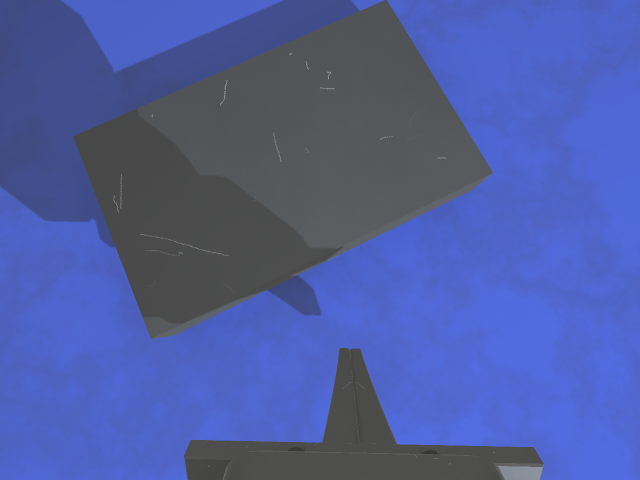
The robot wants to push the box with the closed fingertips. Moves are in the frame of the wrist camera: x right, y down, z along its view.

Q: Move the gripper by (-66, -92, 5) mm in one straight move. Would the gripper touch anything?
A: Yes.

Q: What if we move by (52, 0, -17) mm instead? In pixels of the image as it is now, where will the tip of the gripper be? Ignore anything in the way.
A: (499, 370)

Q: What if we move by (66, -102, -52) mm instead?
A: (615, 31)
